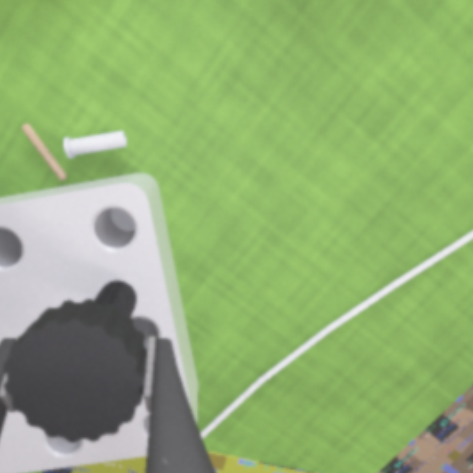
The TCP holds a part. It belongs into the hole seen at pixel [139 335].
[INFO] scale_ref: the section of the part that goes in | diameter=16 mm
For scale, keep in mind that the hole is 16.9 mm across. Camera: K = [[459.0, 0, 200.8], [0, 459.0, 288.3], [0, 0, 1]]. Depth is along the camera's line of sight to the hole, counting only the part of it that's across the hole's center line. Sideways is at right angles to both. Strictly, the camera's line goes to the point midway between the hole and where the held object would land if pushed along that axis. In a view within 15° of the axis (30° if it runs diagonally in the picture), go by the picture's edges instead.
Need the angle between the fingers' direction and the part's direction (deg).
29 degrees

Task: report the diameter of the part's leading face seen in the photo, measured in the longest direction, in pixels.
35 px

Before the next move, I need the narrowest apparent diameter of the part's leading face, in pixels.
32 px

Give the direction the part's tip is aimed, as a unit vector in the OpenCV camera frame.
[0.01, -0.33, 0.94]

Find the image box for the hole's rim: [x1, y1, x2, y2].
[120, 317, 158, 352]

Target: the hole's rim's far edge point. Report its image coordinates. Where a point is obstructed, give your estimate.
[132, 351]

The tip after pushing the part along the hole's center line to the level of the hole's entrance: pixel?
[121, 292]

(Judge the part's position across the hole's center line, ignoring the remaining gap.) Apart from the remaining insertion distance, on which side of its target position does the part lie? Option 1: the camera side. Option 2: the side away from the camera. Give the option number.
1

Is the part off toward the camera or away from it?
toward

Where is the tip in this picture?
[118, 297]

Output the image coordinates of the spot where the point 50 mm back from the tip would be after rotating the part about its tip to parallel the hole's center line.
[90, 352]
